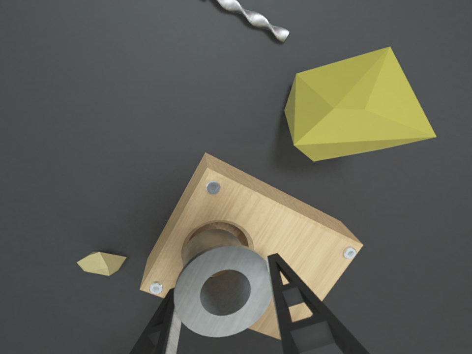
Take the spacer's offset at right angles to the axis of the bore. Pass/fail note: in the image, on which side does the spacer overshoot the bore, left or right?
Left
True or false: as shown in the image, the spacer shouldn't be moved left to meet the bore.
True
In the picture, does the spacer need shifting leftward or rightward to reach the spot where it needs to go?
It needs shifting rightward.
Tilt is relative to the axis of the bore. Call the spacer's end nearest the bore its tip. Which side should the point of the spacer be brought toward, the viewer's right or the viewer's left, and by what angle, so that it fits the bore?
The viewer's right, 7°
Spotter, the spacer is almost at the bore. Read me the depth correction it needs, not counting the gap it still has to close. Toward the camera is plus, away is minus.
+0.8 mm
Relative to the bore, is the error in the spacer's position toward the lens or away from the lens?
Away from the lens
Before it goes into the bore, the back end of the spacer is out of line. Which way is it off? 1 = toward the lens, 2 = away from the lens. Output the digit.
1
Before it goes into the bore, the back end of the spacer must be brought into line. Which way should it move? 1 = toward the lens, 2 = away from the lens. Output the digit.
2
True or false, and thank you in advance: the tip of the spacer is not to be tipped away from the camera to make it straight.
True
